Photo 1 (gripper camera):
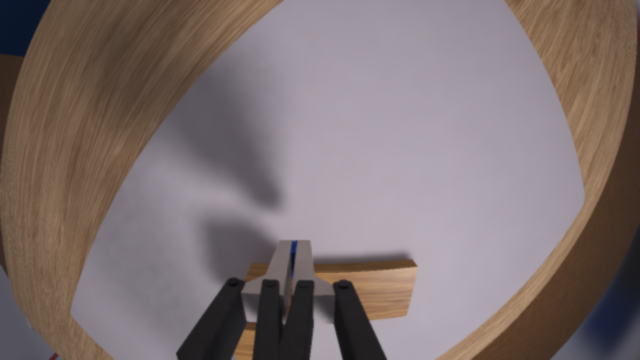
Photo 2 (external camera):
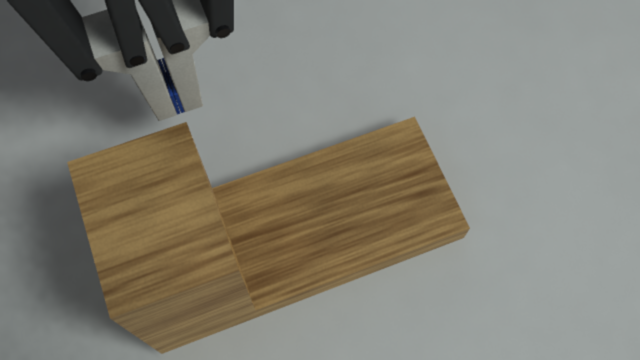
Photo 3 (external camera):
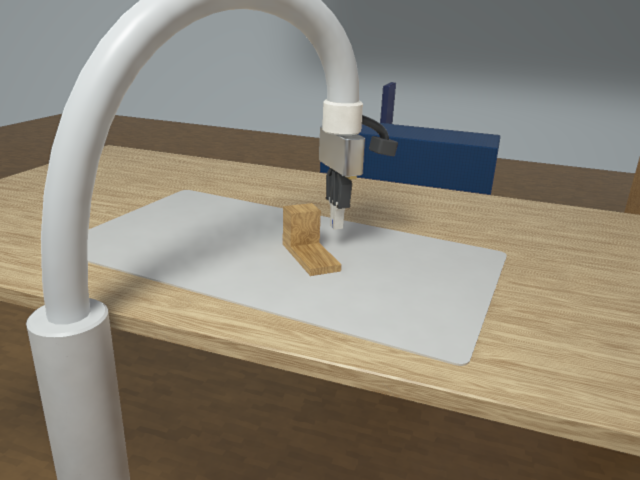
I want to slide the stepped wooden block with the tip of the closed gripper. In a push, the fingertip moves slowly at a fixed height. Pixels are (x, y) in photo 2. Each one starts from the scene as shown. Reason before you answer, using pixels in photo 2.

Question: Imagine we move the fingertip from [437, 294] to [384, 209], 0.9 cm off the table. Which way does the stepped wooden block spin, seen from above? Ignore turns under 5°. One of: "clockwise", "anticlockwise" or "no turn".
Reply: Center of mass: [225, 236]
Looking along the push, its line passes 6.0 cm right of the center of mass.
Pushing on the right turns it counterclockwise.
Answer: anticlockwise

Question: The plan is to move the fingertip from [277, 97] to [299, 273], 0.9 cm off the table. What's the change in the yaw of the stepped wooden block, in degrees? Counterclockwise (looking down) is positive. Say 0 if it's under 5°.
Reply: Center of mass: [225, 236]
Looking along the push, its line passes 2.5 cm left of the center of mass.
Pushing on the left turns it clockwise.
Answer: -40

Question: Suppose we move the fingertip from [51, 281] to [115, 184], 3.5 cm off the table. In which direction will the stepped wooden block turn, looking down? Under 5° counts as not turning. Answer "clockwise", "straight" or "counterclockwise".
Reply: Center of mass: [225, 236]
Looking along the push, its line passes 4.2 cm left of the center of mass.
Pushing on the left turns it clockwise.
Answer: clockwise

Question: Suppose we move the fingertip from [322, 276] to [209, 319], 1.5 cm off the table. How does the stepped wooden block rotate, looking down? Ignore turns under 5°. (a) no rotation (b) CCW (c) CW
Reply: Center of mass: [225, 236]
Looking along the push, its line passes 2.3 cm left of the center of mass.
Pushing on the left turns it clockwise.
Answer: c

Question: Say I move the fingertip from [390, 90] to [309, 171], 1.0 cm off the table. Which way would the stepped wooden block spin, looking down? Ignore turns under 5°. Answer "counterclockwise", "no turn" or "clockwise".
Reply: Center of mass: [225, 236]
The line of the push goes through the center of mass.
The fingertip meets that side 64° from head-on, so it slides along it, and the force ends up left of the center of mass.
That turns it clockwise.
Answer: clockwise
